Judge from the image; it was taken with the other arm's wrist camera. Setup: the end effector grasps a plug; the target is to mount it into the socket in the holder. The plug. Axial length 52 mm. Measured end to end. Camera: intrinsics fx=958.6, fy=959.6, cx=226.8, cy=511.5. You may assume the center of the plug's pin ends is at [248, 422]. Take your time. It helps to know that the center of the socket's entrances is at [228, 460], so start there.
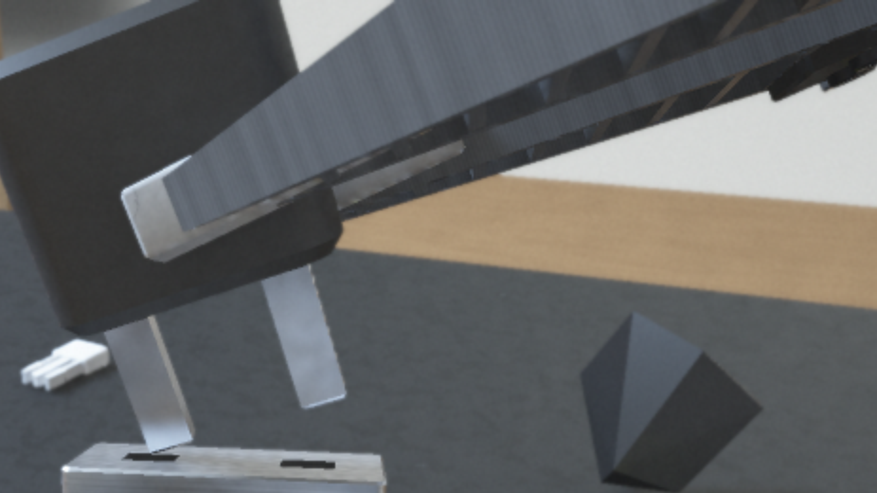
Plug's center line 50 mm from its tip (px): [119, 43]
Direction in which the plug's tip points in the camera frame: [0.32, 0.88, 0.35]
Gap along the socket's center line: 5.3 mm
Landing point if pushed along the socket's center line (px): [247, 459]
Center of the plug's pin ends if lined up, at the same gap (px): [229, 423]
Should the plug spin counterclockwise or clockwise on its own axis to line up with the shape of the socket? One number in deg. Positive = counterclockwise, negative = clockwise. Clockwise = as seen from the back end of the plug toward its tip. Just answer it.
-1
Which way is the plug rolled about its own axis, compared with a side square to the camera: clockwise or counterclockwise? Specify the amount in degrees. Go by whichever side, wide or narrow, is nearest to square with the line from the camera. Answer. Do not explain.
Clockwise, 9 degrees
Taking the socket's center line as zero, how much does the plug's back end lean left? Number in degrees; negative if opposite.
20
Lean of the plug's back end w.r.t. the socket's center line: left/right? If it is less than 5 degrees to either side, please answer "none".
Left
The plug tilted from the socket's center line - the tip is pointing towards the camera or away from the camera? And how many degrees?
Away, 7 degrees
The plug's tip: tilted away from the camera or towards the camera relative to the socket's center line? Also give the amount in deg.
Away, 7 degrees
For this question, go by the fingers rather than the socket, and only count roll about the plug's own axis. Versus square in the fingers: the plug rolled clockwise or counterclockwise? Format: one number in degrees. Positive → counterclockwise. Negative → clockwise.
6
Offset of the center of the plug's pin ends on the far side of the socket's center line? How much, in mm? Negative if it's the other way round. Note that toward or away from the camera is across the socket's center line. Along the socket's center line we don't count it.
0.9
